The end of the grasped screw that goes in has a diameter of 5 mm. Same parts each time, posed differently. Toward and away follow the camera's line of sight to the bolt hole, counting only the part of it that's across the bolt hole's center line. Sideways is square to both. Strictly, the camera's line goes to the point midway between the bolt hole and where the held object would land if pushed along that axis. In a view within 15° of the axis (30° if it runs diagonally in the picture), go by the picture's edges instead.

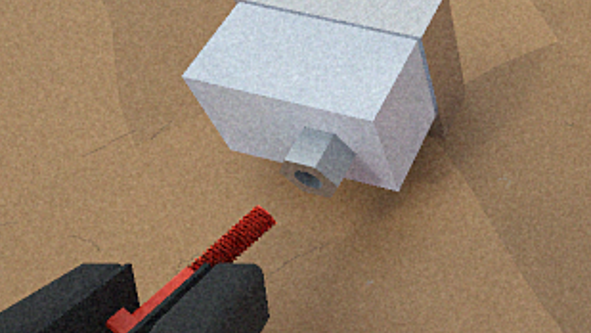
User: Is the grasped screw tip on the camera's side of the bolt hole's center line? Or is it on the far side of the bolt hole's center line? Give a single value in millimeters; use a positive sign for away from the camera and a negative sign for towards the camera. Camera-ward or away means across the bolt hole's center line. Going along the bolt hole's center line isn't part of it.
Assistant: -2.4
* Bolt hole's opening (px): (308, 179)
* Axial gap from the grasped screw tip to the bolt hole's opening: 10.8 mm

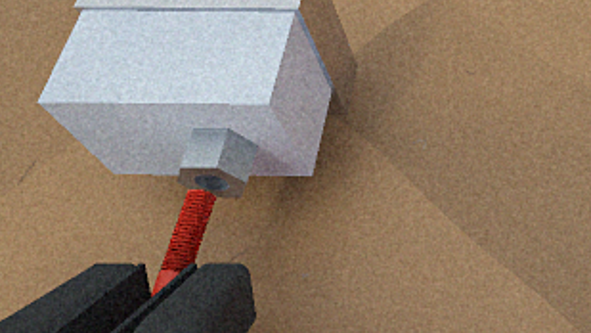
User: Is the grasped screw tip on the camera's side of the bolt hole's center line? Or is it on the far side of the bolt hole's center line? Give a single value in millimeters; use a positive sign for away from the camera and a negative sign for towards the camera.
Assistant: +2.8
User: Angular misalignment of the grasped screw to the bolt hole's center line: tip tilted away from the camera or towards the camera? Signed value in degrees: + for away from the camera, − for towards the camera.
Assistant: -3.1
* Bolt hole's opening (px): (211, 182)
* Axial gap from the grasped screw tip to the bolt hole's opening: 1.4 mm
